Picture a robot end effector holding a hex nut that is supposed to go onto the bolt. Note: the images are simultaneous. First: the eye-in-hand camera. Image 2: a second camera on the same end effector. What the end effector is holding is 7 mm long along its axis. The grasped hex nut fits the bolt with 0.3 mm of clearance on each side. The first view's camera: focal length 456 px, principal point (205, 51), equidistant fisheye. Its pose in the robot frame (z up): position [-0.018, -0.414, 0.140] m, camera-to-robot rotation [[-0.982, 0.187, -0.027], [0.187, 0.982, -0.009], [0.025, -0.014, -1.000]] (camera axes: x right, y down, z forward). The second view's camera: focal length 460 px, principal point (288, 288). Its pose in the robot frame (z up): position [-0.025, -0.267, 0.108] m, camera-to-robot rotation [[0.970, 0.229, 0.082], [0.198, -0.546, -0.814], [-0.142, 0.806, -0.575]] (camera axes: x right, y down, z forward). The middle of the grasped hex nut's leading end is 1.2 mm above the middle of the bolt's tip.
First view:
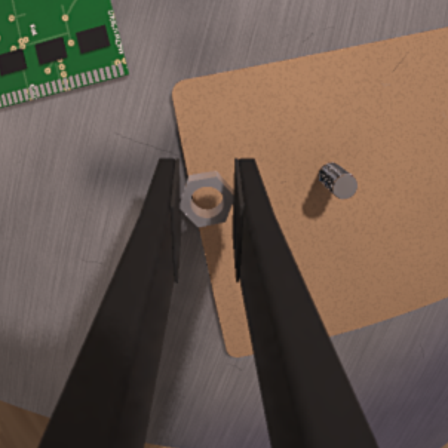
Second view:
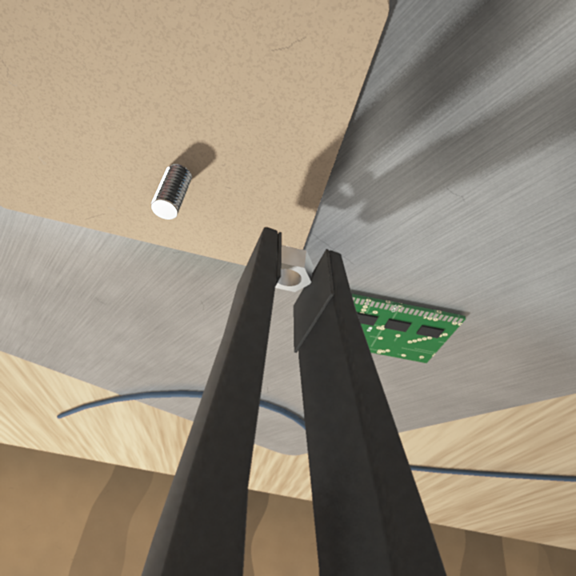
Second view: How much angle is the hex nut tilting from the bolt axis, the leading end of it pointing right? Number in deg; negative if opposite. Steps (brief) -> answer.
Leading end at (290, 260)
10 mm back along its center line: (286, 286)
If it were straight, that would be at (285, 286)
The difference has a component of 0.8 px right
At about 3.38 px/mm, that's 0.8 / 3.38 = 0.2 mm
Its back end leans asin(0.2 / 10) = 1° that way, so its leading end points left
Answer: -1
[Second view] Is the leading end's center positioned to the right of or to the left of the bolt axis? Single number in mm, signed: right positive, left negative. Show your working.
Leading end at (290, 260), bolt at (164, 210)
Gap along the axis ≈ 1.2 mm
Pushed straight on, it lands at (290, 256)
Its miss has a component of 134.1 px right
Scale that way ≈ 3.41 px/mm
Offset = 134.1 / 3.41 = 39.3 mm
Answer: 39.3
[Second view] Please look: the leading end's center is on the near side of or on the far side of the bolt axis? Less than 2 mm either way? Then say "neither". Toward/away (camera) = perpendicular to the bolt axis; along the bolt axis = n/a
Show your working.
The second view: leading end at (290, 260), bolt at (164, 210)
The first view: leading end at (207, 194), bolt at (345, 187)
Let g be the gap along the axis, d the offset away from the second view's camera, and s the offset to the right in the second view
s ≈ 39.3 mm
In the second view it looks -1.4 mm out along the axis: 0.77 g + 0.63 d - 0.12 s = -1.4
In the first view it looks -26.4 mm out along the axis: 0.42 g - 0.66 d - 0.62 s = -26.4
Solving: g = 1.2 mm, d = 3.8 mm
Answer: Far side
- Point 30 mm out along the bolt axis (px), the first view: (386, 222)
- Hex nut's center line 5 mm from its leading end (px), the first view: (207, 200)
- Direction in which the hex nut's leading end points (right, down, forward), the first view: [0.00, 0.02, 1.00]
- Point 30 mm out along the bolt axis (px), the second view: (128, 295)
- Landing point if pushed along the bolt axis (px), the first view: (206, 193)
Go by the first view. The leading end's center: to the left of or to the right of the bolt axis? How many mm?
Left, 39.5 mm
